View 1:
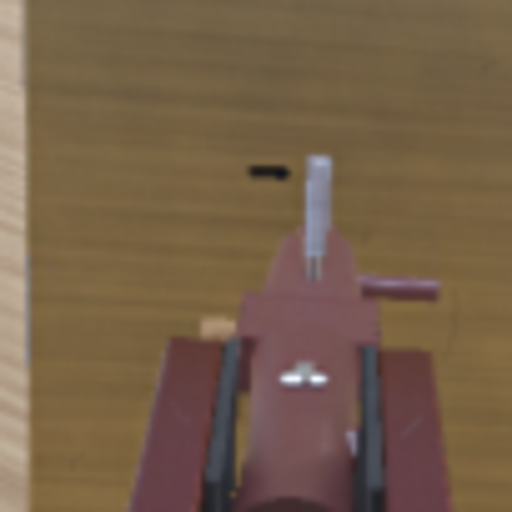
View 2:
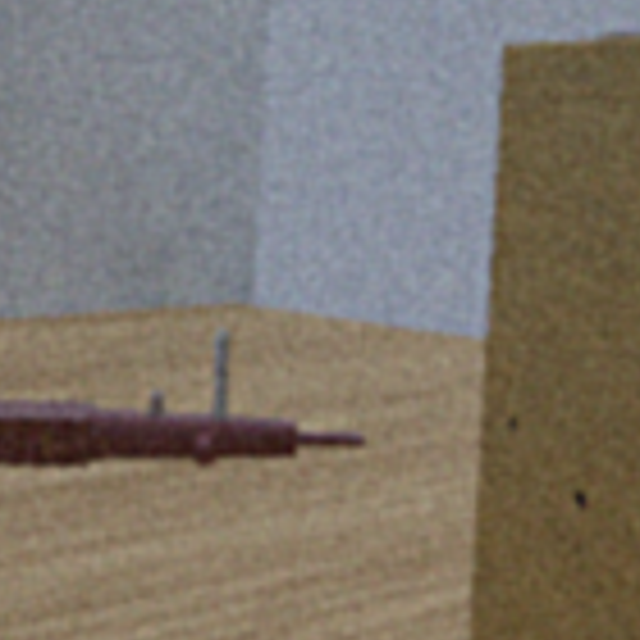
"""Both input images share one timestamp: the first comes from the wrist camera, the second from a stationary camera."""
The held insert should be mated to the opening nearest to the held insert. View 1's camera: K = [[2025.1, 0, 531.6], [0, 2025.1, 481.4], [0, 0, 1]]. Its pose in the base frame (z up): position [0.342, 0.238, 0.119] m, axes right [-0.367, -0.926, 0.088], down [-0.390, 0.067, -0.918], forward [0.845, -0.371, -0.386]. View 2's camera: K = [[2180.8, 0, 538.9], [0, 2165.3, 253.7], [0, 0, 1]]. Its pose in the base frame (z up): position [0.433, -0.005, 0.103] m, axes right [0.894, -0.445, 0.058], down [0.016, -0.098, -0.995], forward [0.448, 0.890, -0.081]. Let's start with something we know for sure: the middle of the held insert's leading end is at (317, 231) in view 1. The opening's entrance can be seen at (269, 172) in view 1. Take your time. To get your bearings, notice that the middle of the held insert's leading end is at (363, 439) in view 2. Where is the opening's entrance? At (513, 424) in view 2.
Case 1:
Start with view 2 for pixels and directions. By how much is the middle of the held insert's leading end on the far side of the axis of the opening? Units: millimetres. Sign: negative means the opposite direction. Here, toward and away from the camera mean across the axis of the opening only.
-4.8
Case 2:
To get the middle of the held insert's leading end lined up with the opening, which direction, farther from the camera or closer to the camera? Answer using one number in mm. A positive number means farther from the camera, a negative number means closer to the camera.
+4.8
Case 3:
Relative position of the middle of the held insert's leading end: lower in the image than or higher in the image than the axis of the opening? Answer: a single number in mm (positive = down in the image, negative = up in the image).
+1.9
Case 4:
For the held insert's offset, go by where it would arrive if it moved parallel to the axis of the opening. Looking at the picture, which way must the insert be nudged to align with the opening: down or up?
Up
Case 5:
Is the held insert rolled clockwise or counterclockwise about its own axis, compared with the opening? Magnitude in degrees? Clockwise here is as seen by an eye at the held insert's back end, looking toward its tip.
Can't tell exactly from this view: somewhere between 12° clockwise and 18° counterclockwise. I'd look again from closer, or from another side.
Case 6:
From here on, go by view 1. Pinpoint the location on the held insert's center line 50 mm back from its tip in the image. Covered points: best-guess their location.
(299, 445)
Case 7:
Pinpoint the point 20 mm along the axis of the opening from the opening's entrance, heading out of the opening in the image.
(259, 230)
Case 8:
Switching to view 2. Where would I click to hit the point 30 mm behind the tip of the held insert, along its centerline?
(42, 433)
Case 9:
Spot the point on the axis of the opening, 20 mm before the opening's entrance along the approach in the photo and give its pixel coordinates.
(310, 418)
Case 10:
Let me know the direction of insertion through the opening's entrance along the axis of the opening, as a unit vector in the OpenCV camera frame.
[0.99, 0.04, 0.16]
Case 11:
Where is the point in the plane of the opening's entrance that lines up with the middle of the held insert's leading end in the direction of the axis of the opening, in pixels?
(520, 444)
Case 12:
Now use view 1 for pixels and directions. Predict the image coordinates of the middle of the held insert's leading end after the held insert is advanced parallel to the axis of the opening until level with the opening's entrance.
(321, 187)
